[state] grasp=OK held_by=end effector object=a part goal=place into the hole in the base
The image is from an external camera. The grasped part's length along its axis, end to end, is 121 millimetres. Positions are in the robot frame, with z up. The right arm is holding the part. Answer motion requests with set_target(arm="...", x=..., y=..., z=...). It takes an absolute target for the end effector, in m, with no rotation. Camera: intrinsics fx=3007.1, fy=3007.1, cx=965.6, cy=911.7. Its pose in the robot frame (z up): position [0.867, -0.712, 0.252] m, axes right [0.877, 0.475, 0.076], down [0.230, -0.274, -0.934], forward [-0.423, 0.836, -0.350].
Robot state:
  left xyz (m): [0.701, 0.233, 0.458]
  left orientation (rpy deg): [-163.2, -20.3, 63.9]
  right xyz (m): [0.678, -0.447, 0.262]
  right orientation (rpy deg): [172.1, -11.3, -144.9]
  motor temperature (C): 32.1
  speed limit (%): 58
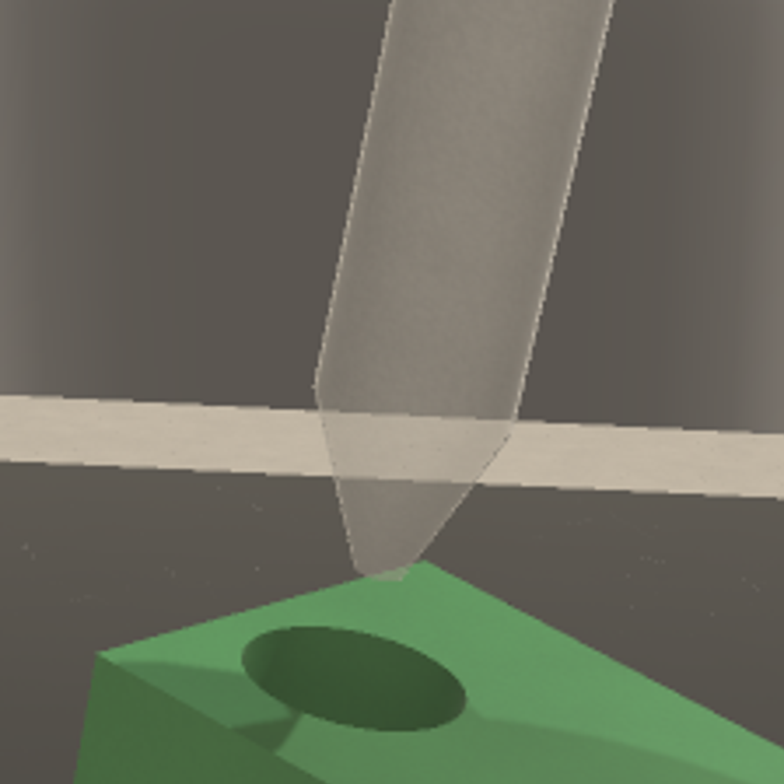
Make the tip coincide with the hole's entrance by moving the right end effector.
set_target(arm="right", x=0.675, y=-0.447, z=0.249)
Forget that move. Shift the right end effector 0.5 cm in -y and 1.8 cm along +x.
set_target(arm="right", x=0.696, y=-0.452, z=0.262)
